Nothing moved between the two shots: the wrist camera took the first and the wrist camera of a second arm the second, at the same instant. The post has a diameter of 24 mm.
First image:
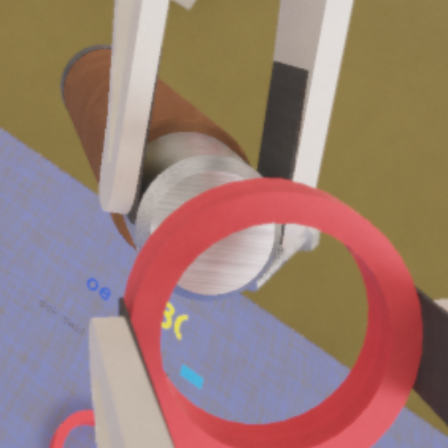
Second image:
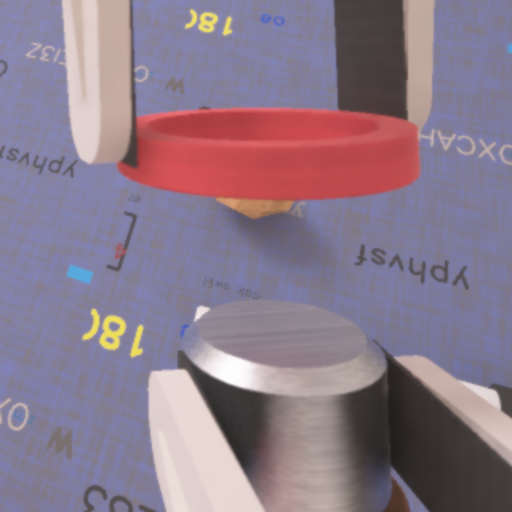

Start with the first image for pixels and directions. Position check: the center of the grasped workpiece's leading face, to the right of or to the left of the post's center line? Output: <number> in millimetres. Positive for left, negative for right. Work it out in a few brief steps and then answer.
Leading end at [260, 315], post at [212, 233]
Gap along the axis ≈ 19.8 mm
Pushed straight on, it lands at [214, 250]
Its miss has a component of 1.6 px right
Scale that way ≈ 6.22 px/mm
Offset = 1.6 / 6.22 = 0.3 mm
So: -0.3
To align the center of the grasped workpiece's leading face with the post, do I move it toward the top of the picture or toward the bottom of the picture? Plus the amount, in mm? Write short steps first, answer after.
Leading end at [260, 315], post at [212, 233]
Gap along the axis ≈ 19.8 mm
Pushed straight on, it lands at [214, 250]
Its miss has a component of 17.8 px toward the bottom of the picture
Scale that way ≈ 6.21 px/mm
Offset = 17.8 / 6.21 = 2.9 mm
So: 2.9 mm up
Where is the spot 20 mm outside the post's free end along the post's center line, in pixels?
[259, 295]
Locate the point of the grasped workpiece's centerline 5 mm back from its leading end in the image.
[275, 337]
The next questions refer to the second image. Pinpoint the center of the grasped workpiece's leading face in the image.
[259, 166]
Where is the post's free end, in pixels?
[279, 330]
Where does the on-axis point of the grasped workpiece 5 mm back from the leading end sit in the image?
[258, 128]
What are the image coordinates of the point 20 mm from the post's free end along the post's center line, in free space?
[272, 169]
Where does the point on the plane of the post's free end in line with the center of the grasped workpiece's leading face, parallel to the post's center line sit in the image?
[265, 321]
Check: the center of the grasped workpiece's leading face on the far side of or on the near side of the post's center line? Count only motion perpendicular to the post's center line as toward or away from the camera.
far side
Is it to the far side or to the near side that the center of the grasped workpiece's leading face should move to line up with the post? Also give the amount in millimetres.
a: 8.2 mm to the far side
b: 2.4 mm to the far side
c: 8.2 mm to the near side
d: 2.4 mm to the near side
d
